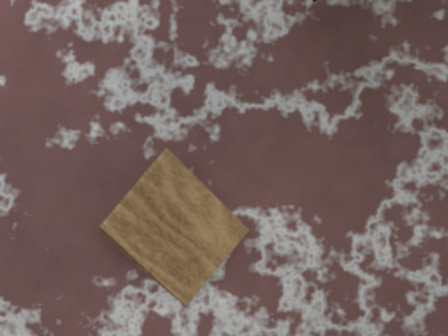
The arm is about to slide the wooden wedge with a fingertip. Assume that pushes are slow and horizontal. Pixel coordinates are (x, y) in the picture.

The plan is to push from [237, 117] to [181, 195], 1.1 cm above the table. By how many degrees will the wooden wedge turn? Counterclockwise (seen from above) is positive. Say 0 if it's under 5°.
0
